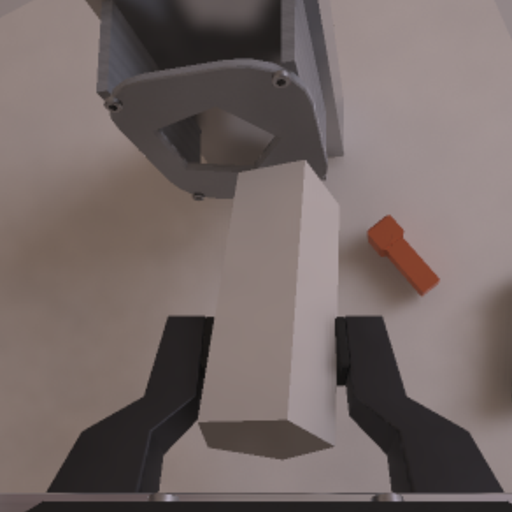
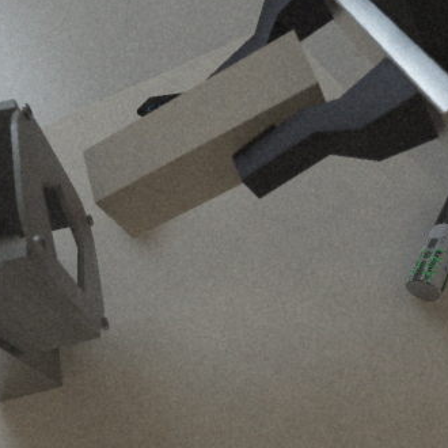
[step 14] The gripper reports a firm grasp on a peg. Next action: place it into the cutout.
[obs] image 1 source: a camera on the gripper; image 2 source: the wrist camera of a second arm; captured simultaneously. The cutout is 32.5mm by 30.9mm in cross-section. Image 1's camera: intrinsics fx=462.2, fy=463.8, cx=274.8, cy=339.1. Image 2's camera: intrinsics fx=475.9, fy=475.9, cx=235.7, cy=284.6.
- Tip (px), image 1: [284, 201]
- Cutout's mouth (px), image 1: [218, 146]
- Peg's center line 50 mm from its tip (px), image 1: [270, 354]
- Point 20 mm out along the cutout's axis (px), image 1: [216, 213]
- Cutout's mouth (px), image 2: [66, 233]
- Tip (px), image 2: [114, 193]
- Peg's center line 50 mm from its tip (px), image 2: [250, 119]
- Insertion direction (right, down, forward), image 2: [-0.97, 0.24, -0.08]
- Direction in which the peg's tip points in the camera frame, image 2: [-0.88, 0.39, 0.26]
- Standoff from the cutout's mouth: 0.014 m
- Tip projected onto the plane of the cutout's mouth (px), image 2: [71, 203]
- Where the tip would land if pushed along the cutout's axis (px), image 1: [284, 155]

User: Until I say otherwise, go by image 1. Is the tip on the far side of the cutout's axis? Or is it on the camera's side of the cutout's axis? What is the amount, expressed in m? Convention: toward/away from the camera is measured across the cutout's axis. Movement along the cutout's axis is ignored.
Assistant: Far side, 0.004 m

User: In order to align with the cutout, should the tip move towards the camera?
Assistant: Yes

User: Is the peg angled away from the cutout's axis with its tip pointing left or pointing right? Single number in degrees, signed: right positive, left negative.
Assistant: +5.2

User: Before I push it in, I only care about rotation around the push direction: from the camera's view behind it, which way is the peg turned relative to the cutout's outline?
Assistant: Clockwise

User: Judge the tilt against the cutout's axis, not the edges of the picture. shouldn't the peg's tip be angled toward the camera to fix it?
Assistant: yes
